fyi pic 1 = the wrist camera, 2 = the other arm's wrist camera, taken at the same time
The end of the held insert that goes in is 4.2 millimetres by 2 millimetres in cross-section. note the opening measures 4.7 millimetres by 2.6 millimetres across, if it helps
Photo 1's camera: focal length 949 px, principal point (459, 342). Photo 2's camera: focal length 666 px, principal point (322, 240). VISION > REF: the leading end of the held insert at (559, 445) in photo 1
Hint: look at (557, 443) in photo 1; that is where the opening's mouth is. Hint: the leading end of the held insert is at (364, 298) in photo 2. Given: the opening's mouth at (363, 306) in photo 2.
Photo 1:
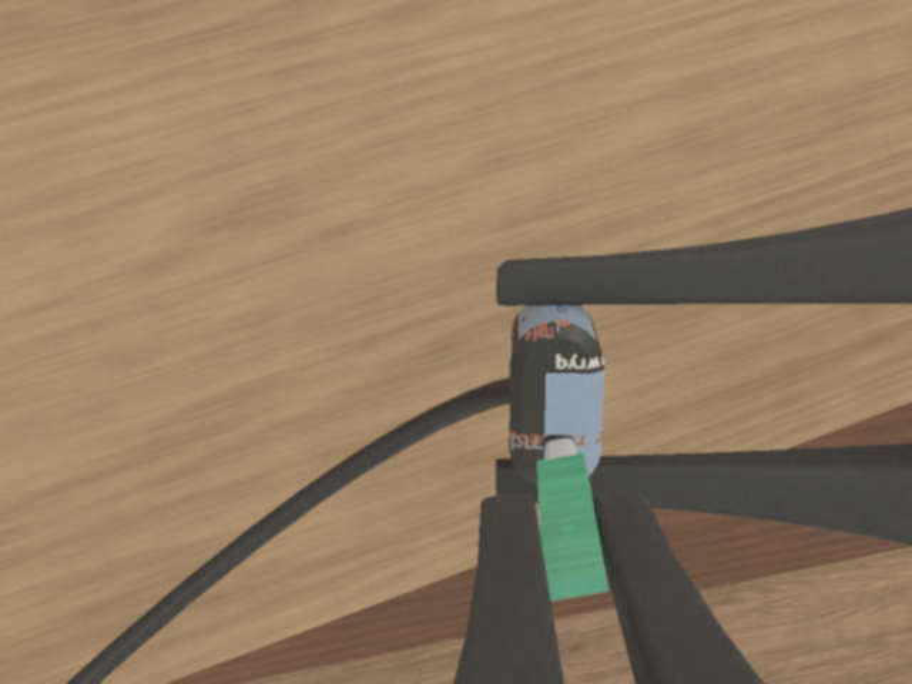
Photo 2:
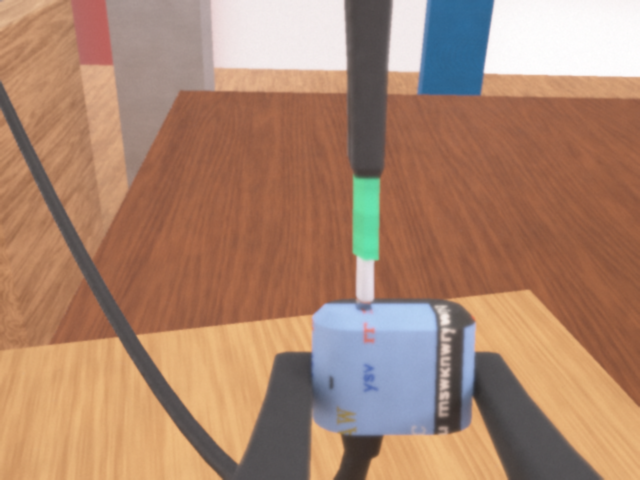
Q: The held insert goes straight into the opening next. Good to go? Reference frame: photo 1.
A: Not yet. Roll the held insert 12 deg clockwise, as seen from its rear end. Then guide it straight in.
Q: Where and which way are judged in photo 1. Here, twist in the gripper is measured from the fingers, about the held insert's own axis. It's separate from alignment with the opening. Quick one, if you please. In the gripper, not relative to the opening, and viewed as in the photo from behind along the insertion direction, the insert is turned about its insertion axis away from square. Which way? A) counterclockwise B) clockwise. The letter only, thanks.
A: A
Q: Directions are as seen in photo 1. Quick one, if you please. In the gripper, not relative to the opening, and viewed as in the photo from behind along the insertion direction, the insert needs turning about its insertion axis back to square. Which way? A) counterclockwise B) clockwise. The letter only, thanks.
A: B
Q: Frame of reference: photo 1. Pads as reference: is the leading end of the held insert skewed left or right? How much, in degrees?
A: right, 3 deg
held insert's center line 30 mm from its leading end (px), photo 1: (571, 545)
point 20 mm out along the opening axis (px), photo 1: (564, 502)
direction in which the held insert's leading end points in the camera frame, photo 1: [0.06, -0.27, 0.96]
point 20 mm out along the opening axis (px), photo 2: (364, 180)
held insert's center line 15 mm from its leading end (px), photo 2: (365, 203)
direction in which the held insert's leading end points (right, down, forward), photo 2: [0.00, 0.99, 0.17]
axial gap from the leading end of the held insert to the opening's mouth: 1.4 mm
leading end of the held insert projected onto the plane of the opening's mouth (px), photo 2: (364, 307)
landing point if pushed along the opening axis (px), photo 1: (559, 442)
